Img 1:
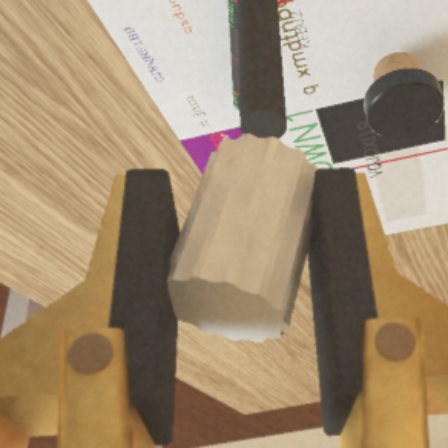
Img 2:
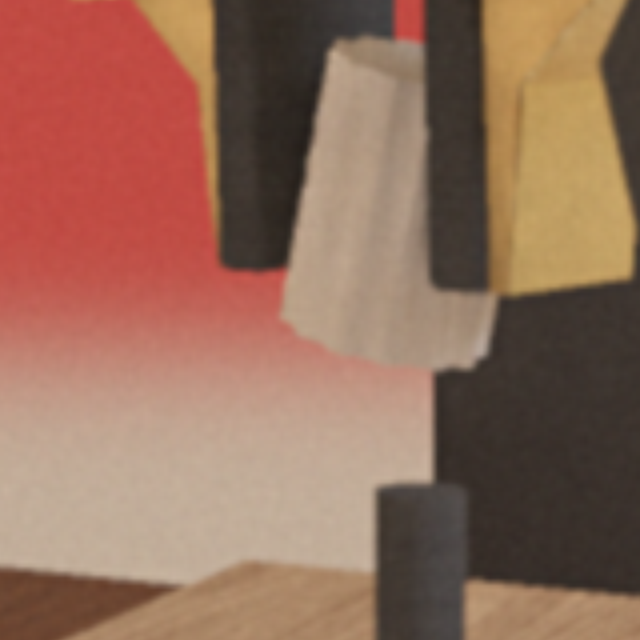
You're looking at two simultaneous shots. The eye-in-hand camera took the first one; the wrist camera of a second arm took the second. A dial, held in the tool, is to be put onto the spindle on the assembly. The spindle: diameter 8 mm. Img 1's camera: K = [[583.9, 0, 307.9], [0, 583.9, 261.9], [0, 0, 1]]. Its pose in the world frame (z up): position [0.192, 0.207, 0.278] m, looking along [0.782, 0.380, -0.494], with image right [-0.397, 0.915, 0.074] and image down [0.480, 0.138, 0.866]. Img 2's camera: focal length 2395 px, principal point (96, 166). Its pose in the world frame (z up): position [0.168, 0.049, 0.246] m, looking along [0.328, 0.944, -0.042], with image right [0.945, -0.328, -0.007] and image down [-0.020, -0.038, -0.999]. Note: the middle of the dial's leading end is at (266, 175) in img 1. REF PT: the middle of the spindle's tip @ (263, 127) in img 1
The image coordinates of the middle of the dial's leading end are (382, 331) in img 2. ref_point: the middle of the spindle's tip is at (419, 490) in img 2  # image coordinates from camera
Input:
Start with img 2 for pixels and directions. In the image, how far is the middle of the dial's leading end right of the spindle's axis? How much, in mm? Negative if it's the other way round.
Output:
-3.2
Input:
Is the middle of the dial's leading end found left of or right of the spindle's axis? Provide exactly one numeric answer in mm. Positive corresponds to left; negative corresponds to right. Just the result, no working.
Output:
3.2
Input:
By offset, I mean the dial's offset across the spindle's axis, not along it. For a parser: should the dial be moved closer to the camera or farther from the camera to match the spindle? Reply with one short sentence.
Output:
It should be moved farther from the camera.
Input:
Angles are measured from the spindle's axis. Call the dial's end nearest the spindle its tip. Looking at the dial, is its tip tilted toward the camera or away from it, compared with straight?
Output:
away
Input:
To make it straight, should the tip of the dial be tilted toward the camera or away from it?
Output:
The tip should be tilted 12° toward the camera.
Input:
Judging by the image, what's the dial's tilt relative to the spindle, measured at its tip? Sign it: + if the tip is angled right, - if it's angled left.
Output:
-11°
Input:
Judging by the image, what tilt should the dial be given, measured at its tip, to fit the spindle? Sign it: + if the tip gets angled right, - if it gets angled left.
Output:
11°
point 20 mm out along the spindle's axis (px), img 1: (268, 225)
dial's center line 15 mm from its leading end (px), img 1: (240, 258)
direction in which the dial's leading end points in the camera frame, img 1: [0.20, -0.84, 0.51]
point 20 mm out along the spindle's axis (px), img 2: (419, 259)
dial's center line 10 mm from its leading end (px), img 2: (405, 220)
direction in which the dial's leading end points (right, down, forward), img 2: [-0.16, 0.95, 0.26]
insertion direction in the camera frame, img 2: [0.01, 1.00, 0.04]
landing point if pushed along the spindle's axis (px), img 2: (382, 496)
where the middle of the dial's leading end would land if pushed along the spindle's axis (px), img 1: (263, 107)
